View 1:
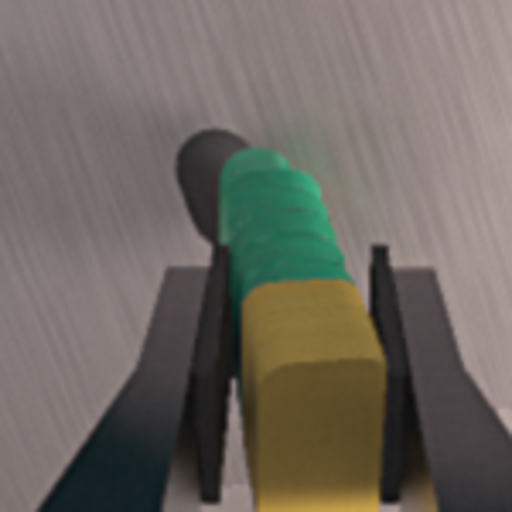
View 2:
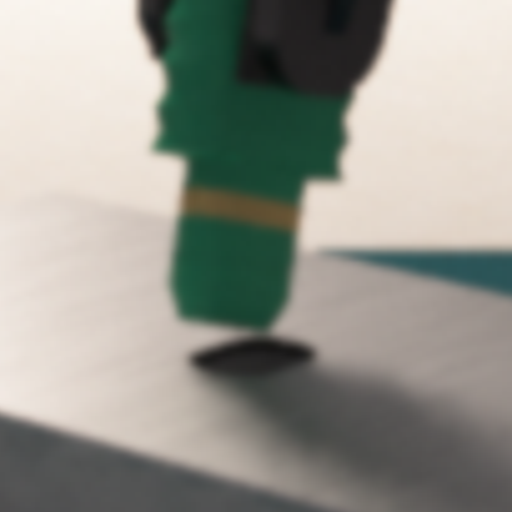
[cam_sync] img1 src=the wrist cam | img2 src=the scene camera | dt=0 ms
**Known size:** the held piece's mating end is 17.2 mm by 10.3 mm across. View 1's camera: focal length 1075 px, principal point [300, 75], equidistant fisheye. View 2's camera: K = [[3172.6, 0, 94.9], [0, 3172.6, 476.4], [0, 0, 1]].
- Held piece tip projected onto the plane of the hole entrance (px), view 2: [222, 347]
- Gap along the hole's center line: 3 mm
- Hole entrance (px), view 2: [252, 355]

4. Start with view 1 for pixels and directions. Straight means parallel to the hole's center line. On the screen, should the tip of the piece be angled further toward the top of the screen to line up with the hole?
No

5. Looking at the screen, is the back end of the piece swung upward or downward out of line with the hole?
downward
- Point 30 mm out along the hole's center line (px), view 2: [267, 126]
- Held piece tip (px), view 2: [223, 327]

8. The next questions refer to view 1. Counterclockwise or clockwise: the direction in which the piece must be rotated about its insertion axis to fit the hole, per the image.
counterclockwise
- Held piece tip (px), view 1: [251, 185]
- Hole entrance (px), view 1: [223, 190]
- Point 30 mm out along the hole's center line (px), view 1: [195, 246]
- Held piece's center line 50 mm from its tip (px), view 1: [305, 398]

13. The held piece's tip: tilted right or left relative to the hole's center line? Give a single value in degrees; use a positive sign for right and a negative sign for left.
-12

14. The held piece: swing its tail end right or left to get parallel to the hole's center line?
Left
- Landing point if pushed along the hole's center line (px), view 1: [253, 181]
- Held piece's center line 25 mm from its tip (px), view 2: [251, 134]
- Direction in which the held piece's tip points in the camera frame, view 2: [-0.14, 0.99, 0.02]

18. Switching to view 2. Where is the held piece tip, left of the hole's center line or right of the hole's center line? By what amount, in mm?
Left, 4 mm

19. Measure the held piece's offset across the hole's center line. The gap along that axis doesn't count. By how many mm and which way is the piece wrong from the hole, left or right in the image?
4 mm left

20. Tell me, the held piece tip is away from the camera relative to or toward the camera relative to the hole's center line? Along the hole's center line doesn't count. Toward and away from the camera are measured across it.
Away

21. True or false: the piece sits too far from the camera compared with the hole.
True
